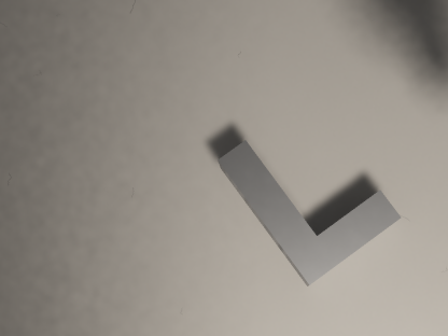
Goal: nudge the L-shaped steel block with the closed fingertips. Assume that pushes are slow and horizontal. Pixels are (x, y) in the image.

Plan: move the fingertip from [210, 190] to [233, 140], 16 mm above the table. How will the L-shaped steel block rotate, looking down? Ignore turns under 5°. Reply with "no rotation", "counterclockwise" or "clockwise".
clockwise

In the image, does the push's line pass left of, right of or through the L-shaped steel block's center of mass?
Left of it

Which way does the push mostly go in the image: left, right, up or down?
up
